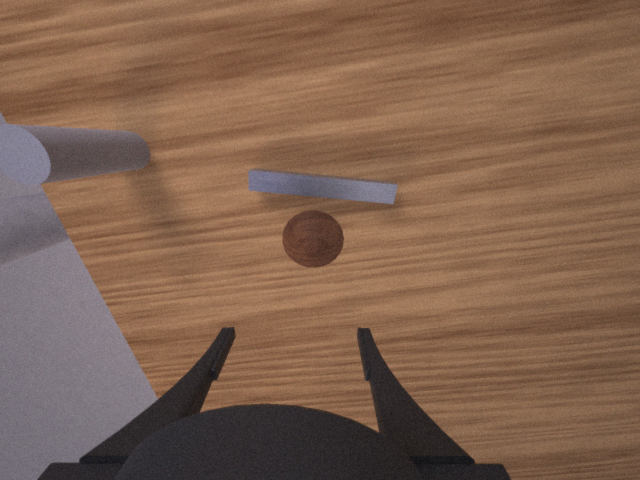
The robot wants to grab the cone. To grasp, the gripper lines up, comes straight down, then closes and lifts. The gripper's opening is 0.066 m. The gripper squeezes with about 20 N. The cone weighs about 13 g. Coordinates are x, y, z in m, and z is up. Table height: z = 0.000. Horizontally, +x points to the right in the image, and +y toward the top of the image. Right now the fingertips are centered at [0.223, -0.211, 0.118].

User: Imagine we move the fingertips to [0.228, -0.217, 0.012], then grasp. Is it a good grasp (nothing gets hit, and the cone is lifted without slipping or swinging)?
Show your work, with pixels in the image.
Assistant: Open fingertips: [277, 257] and [346, 257]
Their height above the table: 0.012 m
Way in: clear.
The fingers overlap it by 0.003 m from their tips.
They meet a corner or a slope.
That's too steep for friction to hold.
Answer: No
